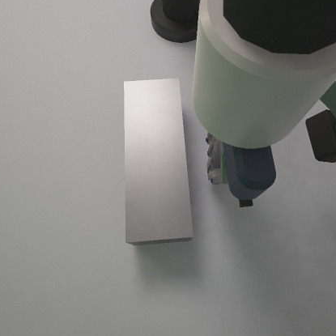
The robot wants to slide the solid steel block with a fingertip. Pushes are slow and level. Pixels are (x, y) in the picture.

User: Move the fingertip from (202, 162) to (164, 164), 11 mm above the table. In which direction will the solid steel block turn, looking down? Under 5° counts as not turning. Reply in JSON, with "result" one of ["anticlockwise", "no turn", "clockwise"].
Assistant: {"result": "no turn"}
